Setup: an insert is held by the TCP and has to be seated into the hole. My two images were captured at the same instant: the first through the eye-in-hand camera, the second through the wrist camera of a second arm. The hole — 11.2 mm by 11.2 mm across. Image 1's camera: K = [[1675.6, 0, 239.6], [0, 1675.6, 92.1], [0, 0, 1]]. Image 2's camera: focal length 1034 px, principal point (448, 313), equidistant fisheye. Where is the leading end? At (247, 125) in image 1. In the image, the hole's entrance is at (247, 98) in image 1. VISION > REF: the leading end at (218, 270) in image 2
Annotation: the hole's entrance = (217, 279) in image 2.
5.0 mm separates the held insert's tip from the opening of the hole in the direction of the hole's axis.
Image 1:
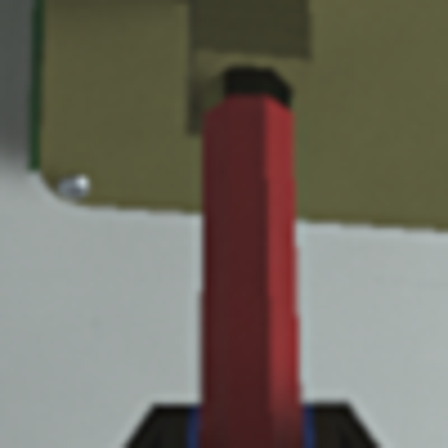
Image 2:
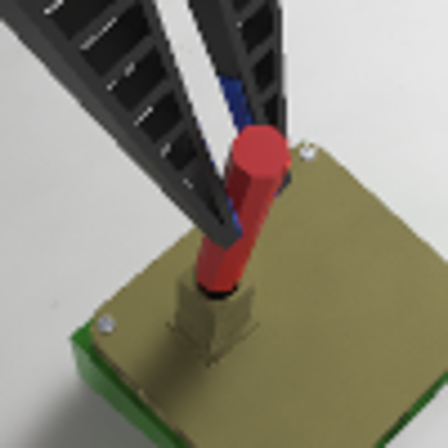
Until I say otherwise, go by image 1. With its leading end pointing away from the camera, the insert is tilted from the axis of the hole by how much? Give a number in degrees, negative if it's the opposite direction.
-5.6
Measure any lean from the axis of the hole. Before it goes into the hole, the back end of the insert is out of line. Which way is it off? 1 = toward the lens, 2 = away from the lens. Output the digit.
2
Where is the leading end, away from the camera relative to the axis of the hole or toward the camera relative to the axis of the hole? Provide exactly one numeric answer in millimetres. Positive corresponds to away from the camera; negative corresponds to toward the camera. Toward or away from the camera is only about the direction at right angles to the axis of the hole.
-0.1
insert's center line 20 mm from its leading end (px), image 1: (249, 256)
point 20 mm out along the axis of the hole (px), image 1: (248, 214)
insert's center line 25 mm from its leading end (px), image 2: (231, 232)
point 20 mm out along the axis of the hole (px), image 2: (221, 244)
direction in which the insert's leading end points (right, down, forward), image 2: [-0.33, 0.31, 0.89]
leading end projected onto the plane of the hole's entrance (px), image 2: (217, 278)
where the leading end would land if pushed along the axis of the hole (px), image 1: (247, 98)
